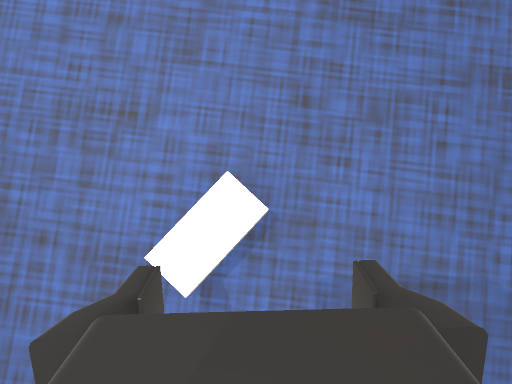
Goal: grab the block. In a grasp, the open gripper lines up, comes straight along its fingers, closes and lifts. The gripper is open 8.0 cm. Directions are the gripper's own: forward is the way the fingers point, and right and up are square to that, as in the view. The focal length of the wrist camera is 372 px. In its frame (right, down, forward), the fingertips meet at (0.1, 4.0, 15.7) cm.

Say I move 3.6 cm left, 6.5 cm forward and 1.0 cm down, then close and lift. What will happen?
It's held firmly, and lifts cleanly.

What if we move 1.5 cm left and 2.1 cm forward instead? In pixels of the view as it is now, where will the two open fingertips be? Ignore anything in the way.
(142, 267) and (309, 263)

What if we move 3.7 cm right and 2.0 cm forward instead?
(250, 265) and (418, 261)
